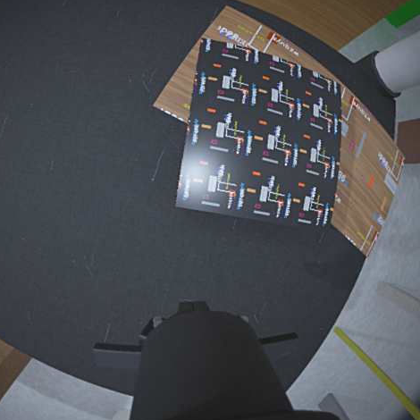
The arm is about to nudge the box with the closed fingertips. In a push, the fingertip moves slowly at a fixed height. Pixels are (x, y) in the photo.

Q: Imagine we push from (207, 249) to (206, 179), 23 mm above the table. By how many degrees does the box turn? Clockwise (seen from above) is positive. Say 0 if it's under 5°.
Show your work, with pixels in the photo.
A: In the photo, it goes mostly up.
The center of mass is at (264, 136).
The push's line passes left of the center of mass.
Pushing up, left of the center of mass, turns it clockwise.
Answer: 11
